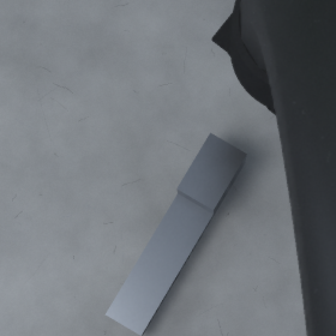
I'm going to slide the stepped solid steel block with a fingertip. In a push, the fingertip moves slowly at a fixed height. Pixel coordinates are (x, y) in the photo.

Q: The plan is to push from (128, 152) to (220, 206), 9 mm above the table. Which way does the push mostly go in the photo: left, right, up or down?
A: right

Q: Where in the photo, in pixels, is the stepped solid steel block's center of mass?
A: (186, 219)

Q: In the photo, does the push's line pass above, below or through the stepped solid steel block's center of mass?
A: Above it

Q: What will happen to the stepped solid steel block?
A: It slides, and turns clockwise by about 30° (seen from above).
